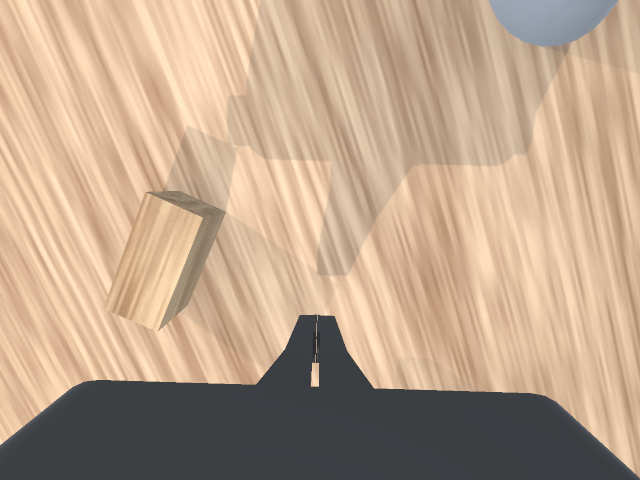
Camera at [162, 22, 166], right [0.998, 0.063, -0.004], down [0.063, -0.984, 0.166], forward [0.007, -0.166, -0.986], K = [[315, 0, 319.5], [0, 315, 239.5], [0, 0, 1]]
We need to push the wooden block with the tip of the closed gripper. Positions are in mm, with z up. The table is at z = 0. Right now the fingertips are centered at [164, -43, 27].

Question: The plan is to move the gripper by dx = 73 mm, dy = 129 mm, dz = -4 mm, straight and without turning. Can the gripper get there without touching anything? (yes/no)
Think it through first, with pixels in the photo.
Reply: Path of the gripper's tip: [316, 328] to [511, 43]
Height above the table: 27 mm to 23 mm
Nothing is in the way.
Answer: yes
